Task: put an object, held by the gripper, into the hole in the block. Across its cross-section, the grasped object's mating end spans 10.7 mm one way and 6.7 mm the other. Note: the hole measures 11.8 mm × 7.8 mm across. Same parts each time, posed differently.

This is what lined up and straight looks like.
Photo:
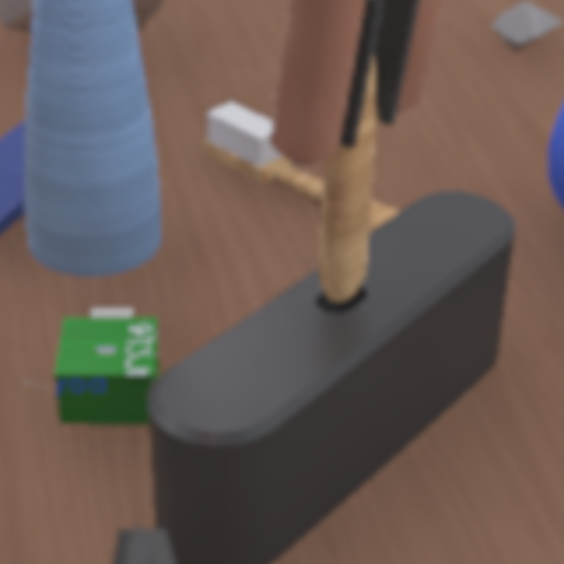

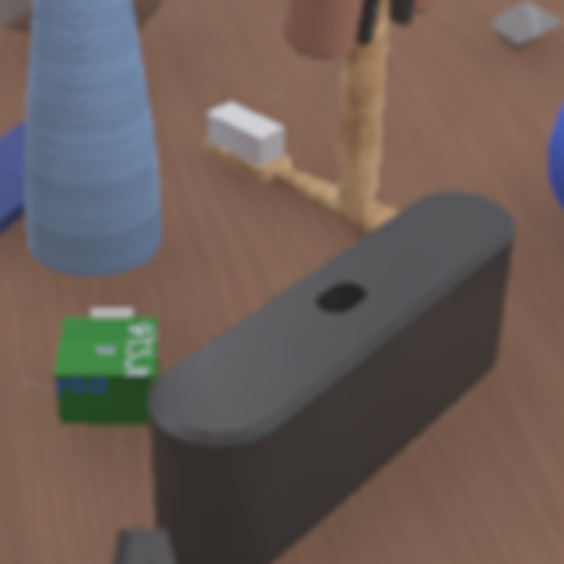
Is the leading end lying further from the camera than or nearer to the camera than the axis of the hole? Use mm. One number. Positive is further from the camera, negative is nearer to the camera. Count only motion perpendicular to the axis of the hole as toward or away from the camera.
-1.6
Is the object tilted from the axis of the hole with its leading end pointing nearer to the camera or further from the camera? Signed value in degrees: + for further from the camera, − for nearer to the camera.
0
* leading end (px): (356, 207)
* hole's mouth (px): (341, 297)
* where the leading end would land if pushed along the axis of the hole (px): (350, 302)

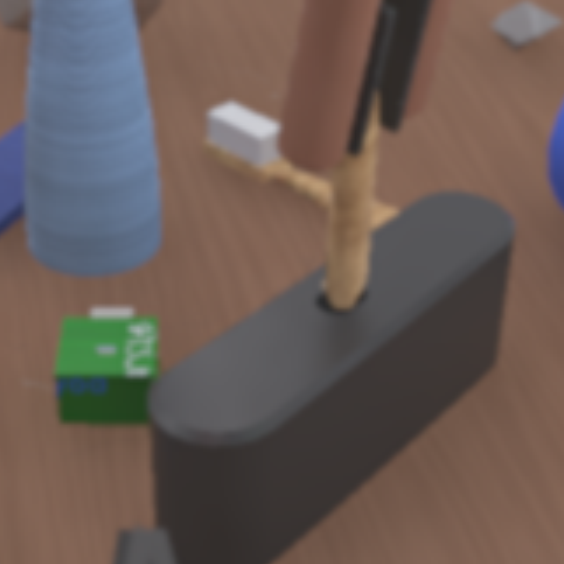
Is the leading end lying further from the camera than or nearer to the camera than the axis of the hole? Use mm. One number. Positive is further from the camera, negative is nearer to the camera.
-2.4
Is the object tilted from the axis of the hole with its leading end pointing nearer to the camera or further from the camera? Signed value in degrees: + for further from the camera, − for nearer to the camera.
0
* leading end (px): (344, 299)
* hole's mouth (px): (341, 297)
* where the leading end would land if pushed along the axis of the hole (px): (344, 304)

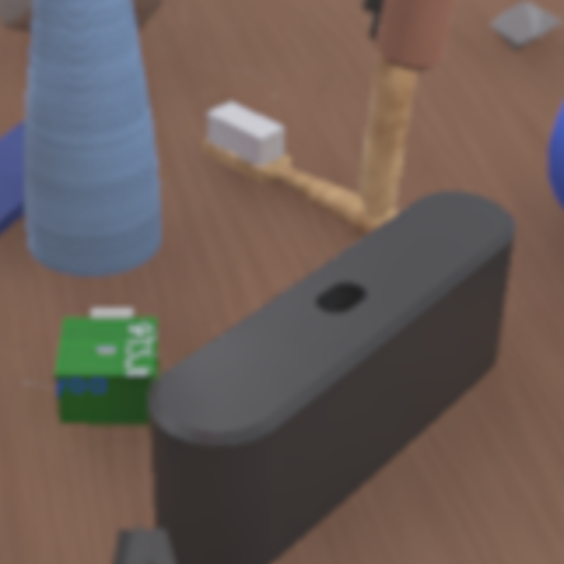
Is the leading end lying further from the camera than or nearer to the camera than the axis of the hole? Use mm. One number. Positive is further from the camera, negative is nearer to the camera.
1.7
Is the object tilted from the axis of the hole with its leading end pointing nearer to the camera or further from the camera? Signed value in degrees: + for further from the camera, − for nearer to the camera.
-3
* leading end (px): (374, 210)
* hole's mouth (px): (341, 297)
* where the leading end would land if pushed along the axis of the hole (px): (368, 294)

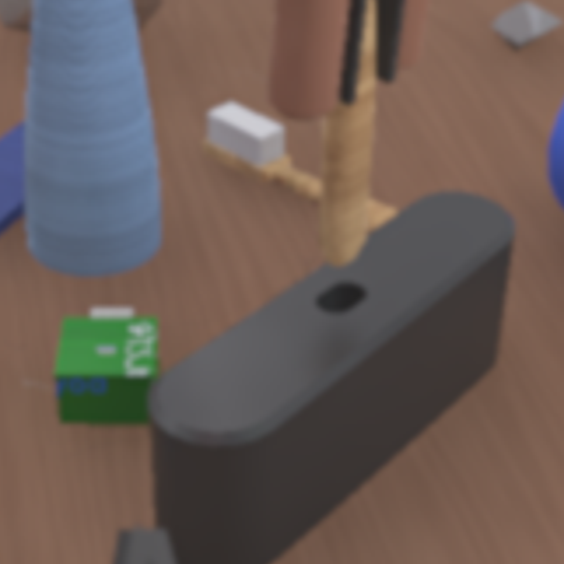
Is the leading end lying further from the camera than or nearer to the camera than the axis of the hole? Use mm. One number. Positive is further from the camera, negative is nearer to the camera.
-0.1
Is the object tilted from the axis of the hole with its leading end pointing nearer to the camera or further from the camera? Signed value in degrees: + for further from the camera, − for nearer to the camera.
0
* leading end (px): (341, 257)
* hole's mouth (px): (341, 297)
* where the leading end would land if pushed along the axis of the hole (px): (339, 297)

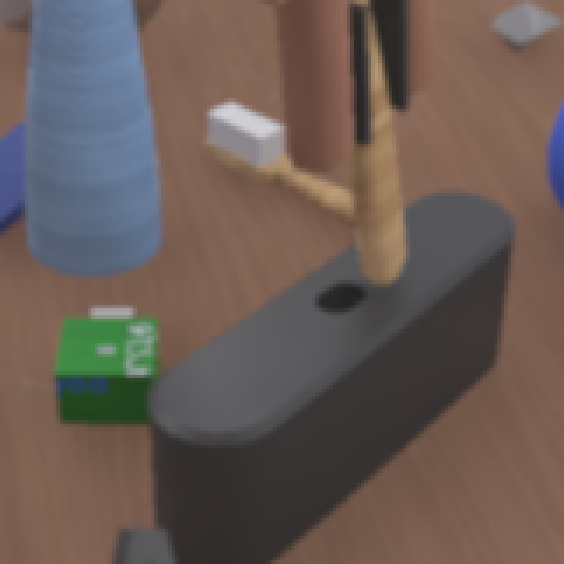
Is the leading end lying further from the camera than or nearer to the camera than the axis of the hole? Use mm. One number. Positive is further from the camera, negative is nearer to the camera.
6.7
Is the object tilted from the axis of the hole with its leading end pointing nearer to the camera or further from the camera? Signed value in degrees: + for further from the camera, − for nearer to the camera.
4
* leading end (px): (385, 276)
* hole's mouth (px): (341, 297)
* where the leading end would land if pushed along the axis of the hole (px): (385, 281)

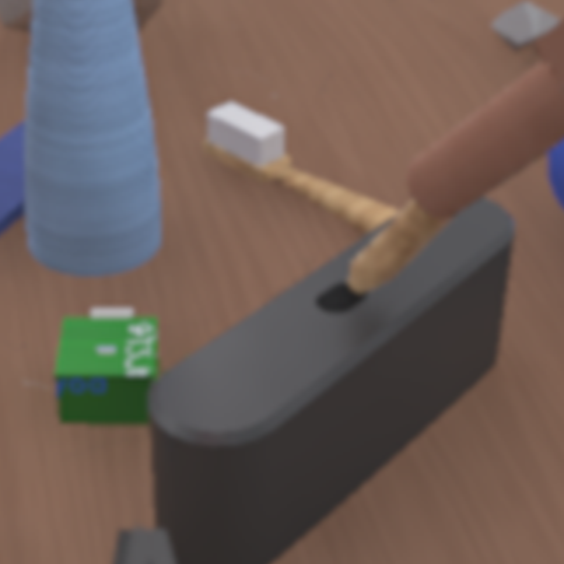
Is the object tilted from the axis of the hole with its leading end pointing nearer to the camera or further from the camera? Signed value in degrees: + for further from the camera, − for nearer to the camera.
16
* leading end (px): (361, 281)
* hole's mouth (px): (341, 297)
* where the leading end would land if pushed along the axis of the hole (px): (360, 297)

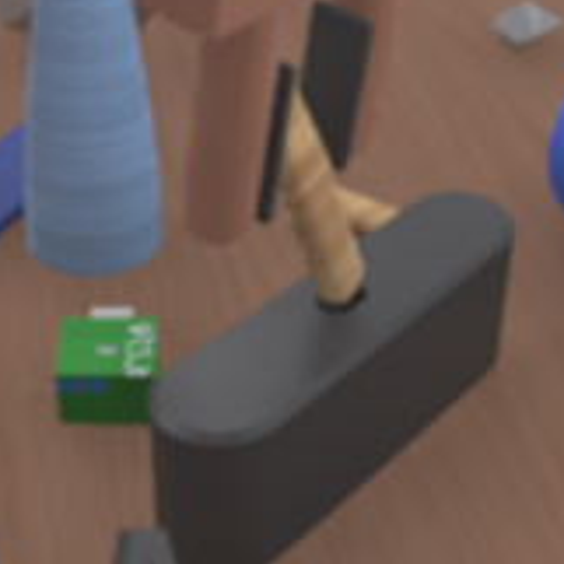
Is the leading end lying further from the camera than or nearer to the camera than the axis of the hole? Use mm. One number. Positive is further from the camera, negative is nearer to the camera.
0.2
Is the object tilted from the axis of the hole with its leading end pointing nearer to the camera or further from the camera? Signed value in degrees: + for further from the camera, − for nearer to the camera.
21
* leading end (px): (343, 290)
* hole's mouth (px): (341, 297)
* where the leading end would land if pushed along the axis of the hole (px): (342, 296)
